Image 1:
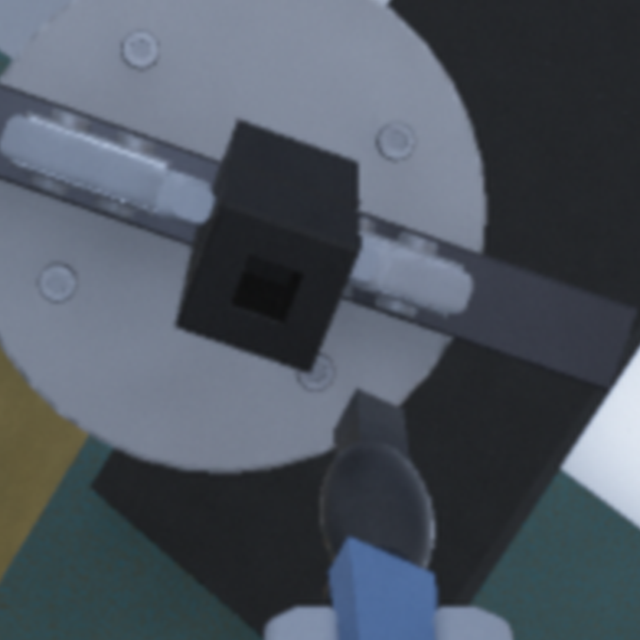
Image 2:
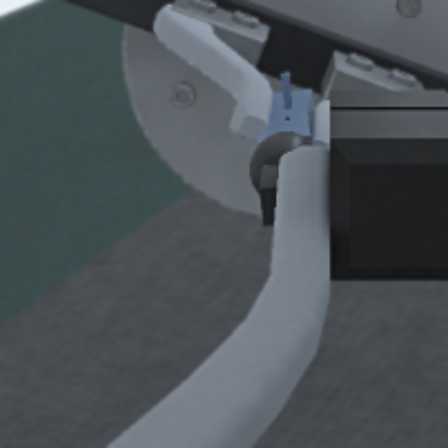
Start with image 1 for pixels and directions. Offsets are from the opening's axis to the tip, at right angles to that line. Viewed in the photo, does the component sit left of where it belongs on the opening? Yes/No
No

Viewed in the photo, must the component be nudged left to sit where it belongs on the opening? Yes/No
Yes

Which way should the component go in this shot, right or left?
It should go left.

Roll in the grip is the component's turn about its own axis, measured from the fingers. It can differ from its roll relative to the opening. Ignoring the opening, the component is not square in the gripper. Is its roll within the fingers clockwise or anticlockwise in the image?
Clockwise

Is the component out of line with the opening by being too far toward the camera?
No

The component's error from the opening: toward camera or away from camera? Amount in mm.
Away from camera, 9.7 mm.

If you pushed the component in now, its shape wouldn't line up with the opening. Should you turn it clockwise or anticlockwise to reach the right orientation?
Turn it anticlockwise.

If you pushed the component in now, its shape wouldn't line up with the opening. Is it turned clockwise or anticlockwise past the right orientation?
It's turned clockwise past it.

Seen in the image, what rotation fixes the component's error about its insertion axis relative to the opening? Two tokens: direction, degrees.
anticlockwise 6
